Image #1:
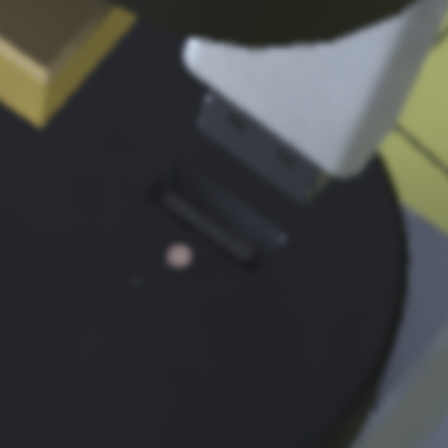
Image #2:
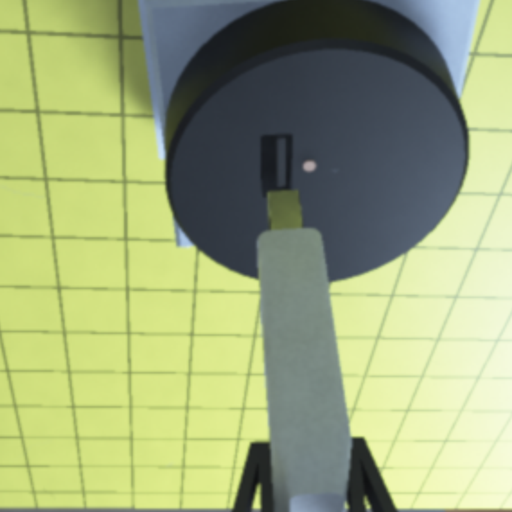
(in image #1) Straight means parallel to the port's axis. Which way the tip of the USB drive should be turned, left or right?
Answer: It should be turned to the right.
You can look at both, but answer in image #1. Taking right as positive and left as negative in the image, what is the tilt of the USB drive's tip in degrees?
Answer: -4°
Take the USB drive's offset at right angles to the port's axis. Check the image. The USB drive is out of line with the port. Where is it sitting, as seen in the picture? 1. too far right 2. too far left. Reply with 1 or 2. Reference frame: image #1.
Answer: 1
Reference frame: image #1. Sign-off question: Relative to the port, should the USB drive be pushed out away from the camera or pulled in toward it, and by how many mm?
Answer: Out away from the camera, 1 mm
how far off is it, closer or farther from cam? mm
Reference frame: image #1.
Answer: closer, 1 mm
